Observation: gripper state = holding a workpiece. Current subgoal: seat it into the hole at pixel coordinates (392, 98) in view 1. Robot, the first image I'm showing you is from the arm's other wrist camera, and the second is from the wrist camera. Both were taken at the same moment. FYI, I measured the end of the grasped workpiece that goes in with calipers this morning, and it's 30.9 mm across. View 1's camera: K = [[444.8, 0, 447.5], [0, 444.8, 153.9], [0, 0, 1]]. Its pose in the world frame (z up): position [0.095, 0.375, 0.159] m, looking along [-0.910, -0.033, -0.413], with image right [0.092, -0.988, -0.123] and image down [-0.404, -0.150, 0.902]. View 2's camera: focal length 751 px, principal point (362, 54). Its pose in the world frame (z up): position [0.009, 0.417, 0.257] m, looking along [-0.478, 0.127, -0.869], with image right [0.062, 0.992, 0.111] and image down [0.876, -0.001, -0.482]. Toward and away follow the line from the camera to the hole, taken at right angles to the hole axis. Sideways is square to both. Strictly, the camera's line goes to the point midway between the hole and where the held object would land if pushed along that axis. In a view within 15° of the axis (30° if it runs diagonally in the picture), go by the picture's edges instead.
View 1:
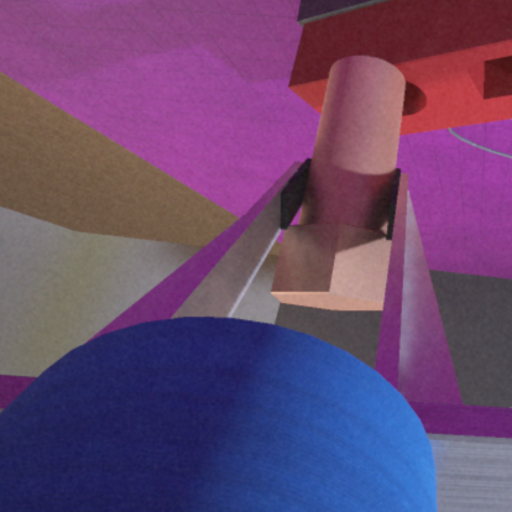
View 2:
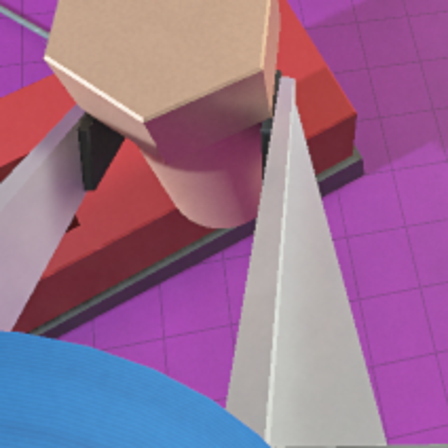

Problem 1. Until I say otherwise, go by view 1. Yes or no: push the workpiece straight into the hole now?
No. Shift the workpiece 11.6 mm right and 16.0 mm away from the camera. Then slide it straight in.
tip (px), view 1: (368, 75)
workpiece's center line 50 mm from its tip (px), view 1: (350, 187)
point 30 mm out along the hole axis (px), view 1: (385, 157)
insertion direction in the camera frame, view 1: [0.05, -0.90, 0.44]
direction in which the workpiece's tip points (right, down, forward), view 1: [0.05, -0.90, 0.44]
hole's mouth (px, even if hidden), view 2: (193, 119)
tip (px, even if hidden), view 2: (225, 174)
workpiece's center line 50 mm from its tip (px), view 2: (198, 103)
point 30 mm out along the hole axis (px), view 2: (175, 74)
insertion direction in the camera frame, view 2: [-0.05, 0.45, 0.89]
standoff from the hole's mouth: 1.2 mm
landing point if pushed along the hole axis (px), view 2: (226, 175)
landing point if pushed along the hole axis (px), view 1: (369, 73)
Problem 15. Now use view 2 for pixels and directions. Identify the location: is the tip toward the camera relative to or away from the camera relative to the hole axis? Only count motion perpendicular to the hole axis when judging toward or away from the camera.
toward
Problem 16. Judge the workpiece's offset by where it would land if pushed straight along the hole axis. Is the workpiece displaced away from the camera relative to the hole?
No
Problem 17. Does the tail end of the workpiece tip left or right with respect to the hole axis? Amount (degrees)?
0°
